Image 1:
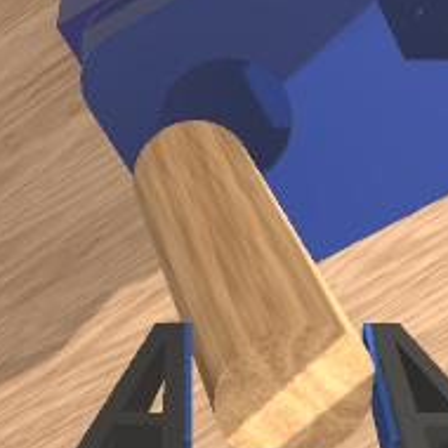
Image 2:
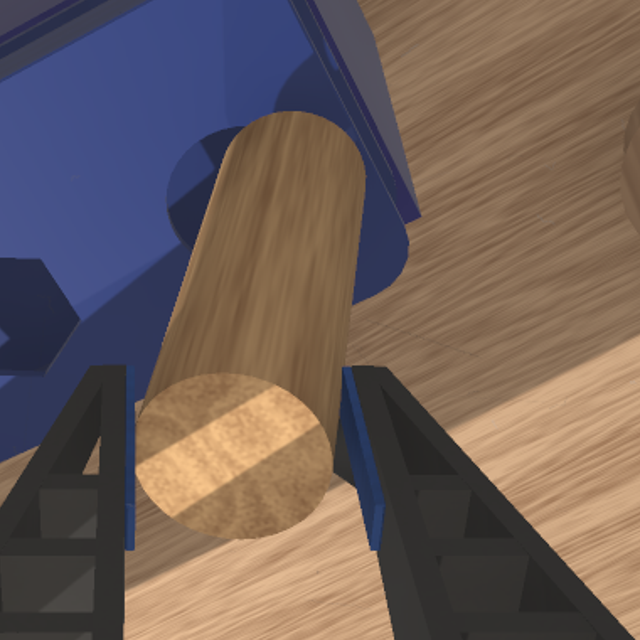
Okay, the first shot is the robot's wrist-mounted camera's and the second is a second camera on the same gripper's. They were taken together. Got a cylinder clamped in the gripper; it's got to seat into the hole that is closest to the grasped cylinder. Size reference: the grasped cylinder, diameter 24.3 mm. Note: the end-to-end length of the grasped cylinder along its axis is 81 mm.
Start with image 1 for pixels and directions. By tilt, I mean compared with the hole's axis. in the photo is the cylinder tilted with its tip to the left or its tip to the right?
left

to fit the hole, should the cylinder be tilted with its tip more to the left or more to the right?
right

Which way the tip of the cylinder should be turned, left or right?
It should be turned to the right.

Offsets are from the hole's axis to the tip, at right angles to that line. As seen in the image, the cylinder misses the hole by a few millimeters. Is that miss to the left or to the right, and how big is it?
To the left, 8.7 mm

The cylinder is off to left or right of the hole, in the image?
Left

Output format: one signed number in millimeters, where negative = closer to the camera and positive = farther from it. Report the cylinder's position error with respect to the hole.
6.5

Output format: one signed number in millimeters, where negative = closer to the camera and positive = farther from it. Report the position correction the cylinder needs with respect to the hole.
-6.5

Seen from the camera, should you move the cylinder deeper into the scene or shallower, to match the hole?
Shallower
